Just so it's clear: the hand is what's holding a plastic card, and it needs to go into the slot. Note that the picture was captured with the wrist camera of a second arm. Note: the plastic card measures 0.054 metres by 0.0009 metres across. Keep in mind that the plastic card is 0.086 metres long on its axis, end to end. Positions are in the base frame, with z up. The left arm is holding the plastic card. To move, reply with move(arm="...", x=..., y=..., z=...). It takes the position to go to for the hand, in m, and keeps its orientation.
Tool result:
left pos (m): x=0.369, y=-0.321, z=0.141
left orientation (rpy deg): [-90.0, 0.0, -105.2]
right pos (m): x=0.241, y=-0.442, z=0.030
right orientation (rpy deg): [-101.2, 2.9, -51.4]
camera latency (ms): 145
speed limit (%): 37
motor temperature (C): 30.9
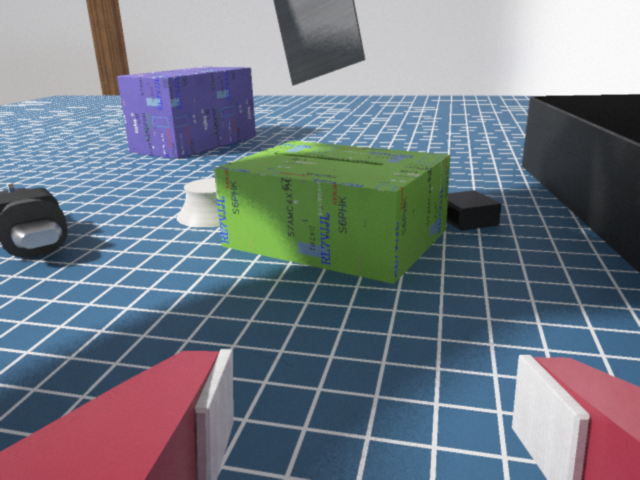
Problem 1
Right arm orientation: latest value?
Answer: [-101.2, 2.9, -51.4]
